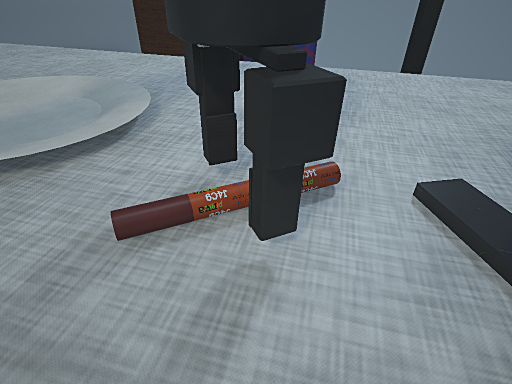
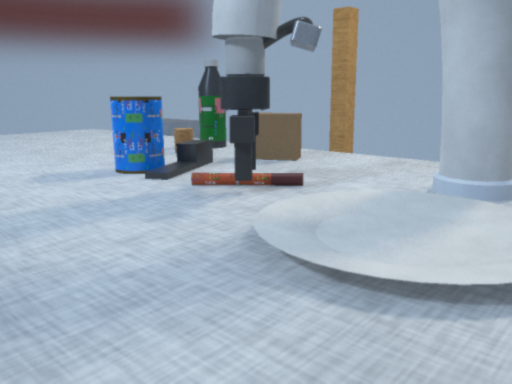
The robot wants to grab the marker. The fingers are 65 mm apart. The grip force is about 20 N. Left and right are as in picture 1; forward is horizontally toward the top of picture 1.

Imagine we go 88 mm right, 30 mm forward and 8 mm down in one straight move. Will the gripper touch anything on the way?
No.
